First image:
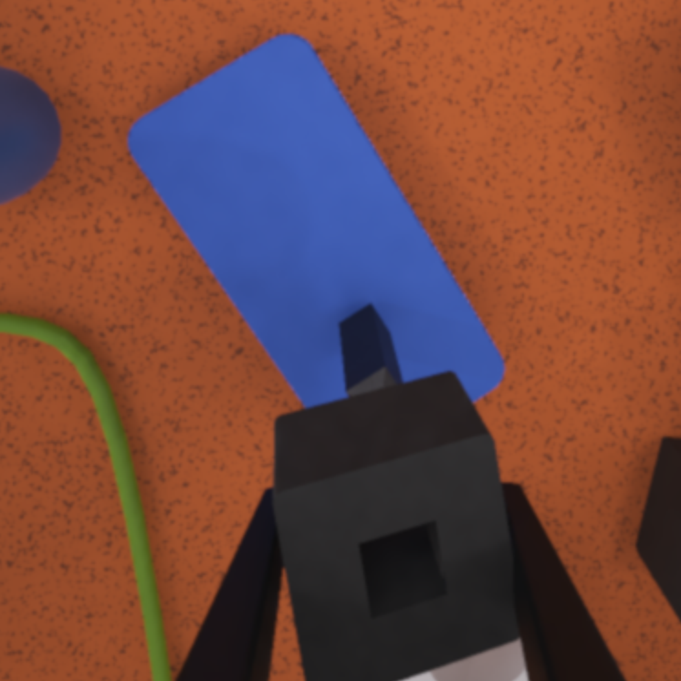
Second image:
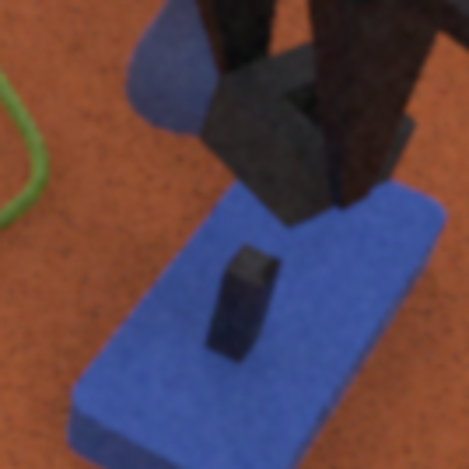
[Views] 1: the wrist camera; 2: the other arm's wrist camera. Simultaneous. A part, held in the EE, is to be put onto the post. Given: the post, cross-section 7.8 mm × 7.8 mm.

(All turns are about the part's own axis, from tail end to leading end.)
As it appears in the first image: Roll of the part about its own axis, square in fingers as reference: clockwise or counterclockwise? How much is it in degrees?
7.5 degrees counterclockwise
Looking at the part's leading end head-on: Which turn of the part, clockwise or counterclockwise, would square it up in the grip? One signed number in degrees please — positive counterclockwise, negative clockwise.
7.5
